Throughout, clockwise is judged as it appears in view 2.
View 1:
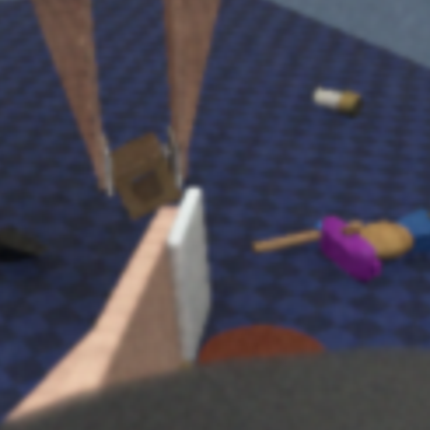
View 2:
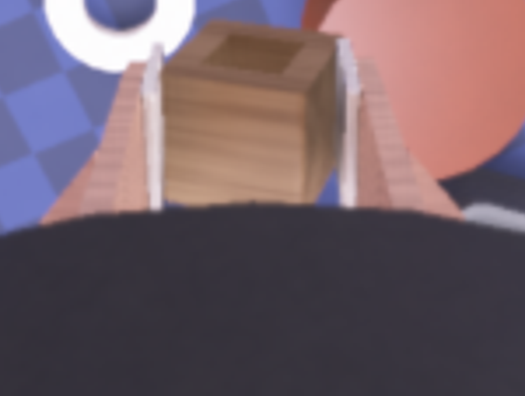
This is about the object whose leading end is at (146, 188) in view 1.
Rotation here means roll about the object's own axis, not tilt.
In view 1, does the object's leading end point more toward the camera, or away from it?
Toward
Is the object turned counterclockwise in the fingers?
No
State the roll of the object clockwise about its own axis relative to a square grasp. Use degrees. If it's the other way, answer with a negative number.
20
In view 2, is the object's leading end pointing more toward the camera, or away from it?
Away
